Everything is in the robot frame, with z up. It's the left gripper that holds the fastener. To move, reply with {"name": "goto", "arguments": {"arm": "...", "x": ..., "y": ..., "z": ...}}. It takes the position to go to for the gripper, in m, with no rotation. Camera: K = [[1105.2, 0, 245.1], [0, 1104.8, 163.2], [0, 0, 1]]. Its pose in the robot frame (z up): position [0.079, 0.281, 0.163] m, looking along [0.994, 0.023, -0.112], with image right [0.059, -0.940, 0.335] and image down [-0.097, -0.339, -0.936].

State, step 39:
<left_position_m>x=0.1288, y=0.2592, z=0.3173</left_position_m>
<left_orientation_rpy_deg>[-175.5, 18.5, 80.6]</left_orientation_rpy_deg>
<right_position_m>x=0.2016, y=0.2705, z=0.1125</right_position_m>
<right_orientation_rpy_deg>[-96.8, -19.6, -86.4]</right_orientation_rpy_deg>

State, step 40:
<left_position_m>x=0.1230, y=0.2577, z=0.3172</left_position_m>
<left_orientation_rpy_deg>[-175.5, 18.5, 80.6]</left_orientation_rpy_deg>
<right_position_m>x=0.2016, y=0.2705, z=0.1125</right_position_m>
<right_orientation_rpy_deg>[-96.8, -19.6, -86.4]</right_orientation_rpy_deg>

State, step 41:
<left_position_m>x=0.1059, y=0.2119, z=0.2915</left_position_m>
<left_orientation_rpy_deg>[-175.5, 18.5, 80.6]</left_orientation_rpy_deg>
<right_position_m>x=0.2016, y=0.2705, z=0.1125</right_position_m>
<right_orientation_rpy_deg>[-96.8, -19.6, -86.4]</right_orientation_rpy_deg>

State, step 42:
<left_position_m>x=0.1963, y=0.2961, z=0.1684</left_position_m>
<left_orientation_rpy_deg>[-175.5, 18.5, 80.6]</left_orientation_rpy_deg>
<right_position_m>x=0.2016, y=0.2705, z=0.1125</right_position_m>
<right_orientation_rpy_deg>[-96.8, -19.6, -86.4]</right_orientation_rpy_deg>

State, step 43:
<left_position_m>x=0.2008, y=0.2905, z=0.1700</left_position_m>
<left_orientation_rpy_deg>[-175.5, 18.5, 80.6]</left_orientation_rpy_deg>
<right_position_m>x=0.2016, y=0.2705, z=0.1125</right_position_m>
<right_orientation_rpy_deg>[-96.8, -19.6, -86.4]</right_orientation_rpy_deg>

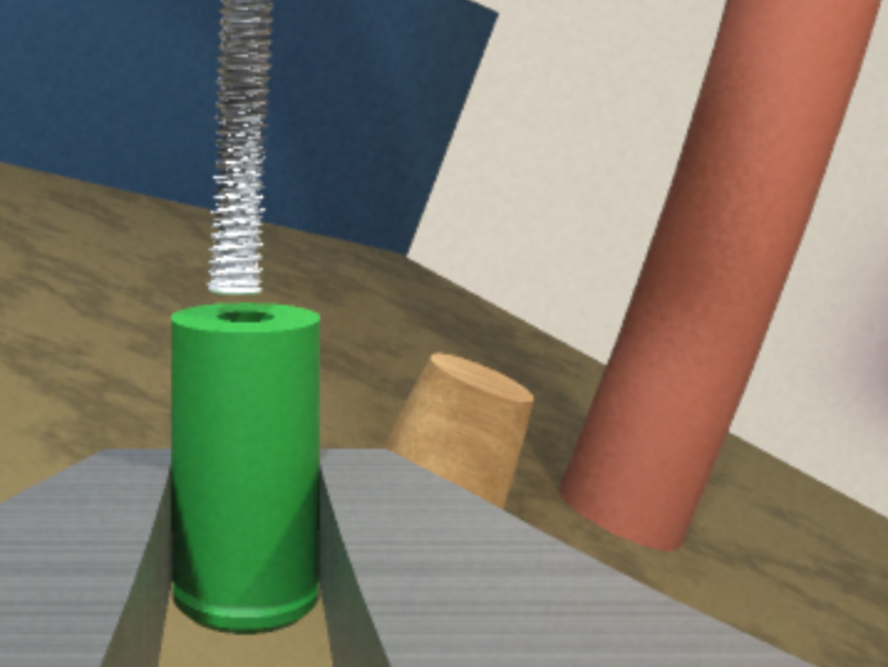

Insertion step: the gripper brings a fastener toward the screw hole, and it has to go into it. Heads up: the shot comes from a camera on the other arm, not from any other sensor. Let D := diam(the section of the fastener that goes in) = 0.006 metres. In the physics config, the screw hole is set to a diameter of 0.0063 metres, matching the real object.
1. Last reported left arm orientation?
[-175.5, 18.5, 80.6]
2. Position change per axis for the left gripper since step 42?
x=0.0045, y=-0.0056, z=0.0016
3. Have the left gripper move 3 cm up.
{"name": "goto", "arguments": {"arm": "left", "x": 0.2008, "y": 0.2905, "z": 0.2000}}
